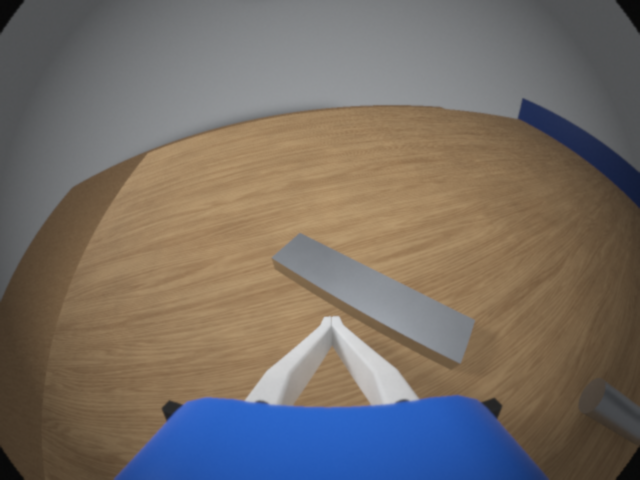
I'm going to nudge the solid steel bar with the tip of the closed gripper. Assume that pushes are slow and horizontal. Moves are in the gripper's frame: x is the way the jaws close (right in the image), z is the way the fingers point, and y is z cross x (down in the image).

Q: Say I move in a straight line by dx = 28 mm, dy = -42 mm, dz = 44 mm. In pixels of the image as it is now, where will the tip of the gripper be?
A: [363, 260]

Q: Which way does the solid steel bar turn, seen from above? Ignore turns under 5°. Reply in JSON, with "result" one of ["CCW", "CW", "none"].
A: {"result": "CW"}

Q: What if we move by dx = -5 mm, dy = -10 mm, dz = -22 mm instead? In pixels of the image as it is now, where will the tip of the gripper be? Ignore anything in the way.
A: [323, 325]
